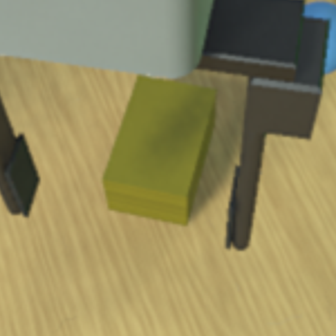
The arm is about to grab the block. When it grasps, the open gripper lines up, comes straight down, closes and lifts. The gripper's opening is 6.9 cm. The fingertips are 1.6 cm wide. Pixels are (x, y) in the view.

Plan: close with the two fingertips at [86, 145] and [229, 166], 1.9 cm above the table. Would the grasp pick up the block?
Yes.
